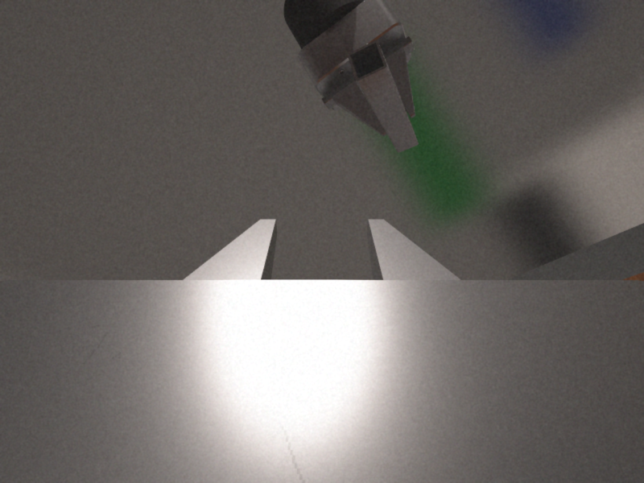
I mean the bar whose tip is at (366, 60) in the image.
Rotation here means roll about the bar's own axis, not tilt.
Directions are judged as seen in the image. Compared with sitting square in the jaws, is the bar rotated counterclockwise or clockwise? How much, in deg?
clockwise, 11 degrees

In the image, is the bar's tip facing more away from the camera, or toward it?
toward

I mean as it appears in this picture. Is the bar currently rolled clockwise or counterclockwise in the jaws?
clockwise

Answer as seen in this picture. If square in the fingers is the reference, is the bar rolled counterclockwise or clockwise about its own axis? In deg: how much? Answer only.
clockwise, 11 degrees
